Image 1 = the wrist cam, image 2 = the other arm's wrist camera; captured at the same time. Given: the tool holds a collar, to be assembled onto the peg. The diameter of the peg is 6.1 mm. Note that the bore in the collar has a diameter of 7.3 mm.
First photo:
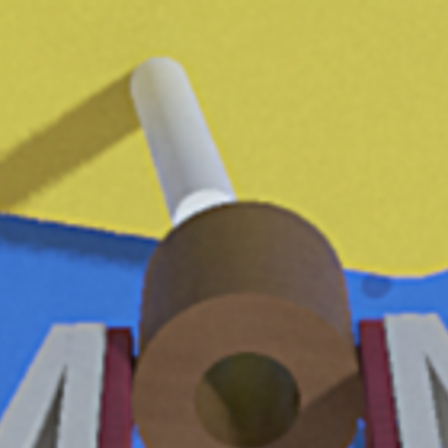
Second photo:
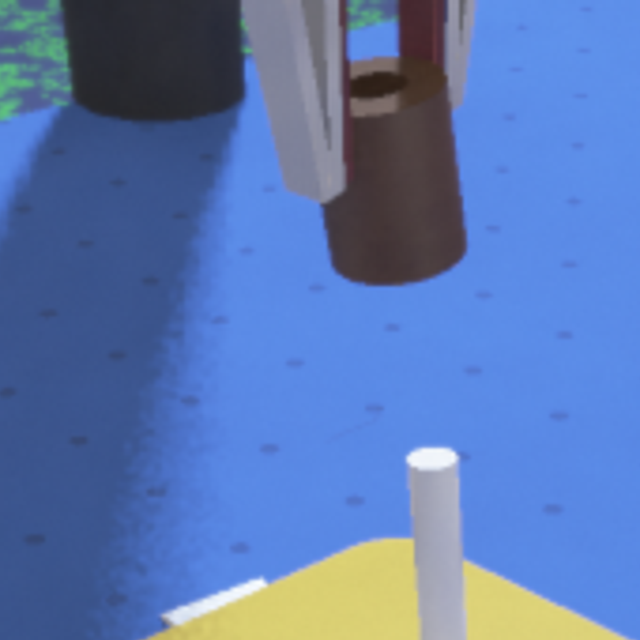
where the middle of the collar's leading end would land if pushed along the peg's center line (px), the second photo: (413, 453)
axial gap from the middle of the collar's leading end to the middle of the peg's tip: 25 mm
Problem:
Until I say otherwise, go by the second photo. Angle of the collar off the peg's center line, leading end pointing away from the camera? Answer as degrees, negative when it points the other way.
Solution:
6
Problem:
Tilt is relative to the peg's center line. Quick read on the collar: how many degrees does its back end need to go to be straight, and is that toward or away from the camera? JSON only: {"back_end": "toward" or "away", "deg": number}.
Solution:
{"back_end": "away", "deg": 6}
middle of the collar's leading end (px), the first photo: (244, 295)
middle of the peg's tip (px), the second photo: (432, 458)
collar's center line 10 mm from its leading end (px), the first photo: (245, 347)
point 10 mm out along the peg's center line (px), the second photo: (427, 380)
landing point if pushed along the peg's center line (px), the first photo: (206, 193)
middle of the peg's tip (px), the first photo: (208, 223)
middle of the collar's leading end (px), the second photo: (399, 254)
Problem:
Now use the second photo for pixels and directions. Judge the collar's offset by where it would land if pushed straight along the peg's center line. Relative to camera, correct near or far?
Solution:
Near
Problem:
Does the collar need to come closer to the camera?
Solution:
Yes.
